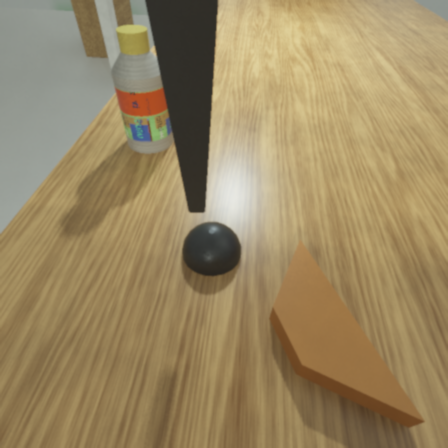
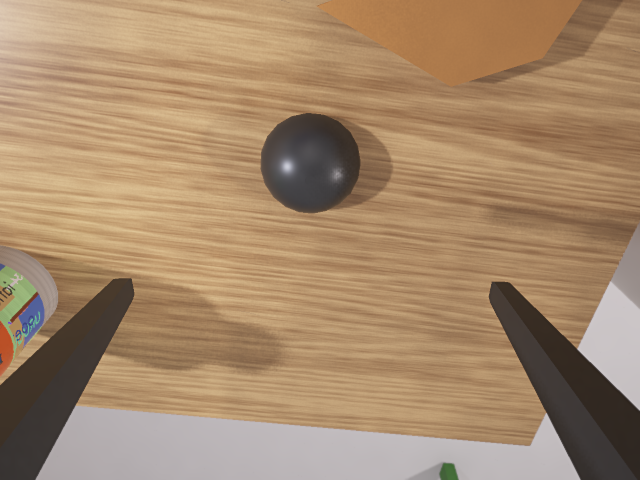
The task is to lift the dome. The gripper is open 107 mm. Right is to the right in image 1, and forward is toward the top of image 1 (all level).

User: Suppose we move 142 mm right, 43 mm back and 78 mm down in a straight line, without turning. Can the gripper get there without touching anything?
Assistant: Yes
